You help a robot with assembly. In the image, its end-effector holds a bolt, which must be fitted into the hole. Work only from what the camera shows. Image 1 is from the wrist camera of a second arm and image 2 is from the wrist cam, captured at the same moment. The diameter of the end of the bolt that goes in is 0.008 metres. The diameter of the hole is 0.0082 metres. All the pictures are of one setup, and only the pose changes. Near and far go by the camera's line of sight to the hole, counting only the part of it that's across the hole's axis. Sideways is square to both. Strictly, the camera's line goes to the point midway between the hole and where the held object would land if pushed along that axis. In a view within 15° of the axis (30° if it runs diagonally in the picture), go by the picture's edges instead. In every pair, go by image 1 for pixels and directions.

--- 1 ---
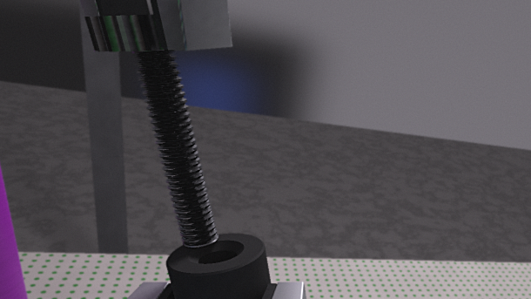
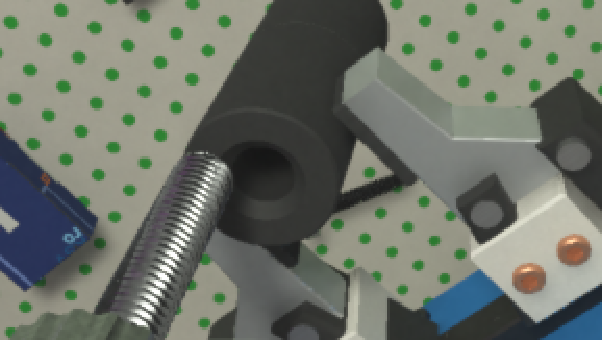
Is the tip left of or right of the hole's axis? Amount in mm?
3 mm left
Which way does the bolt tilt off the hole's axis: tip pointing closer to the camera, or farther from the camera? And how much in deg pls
0.8 deg farther
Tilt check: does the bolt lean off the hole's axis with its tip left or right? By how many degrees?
1.1 deg right
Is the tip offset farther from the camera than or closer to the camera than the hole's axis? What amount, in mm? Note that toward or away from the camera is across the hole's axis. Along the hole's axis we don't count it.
7 mm farther

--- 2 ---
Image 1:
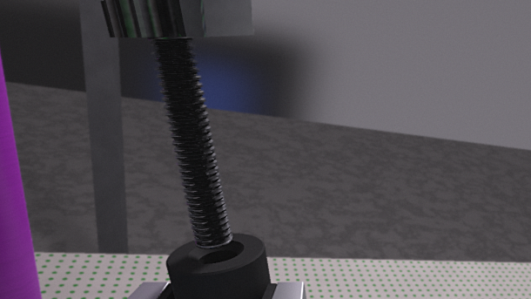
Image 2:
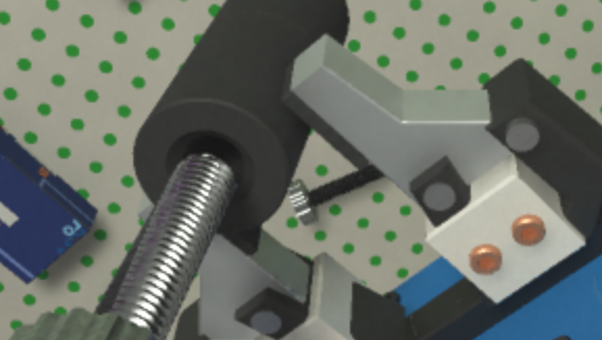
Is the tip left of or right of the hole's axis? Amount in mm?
0 mm
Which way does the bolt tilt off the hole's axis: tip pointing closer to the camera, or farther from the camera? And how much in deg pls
0.0 deg
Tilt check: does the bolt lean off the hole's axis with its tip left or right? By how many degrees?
0.0 deg
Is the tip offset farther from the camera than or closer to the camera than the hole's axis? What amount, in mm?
0 mm
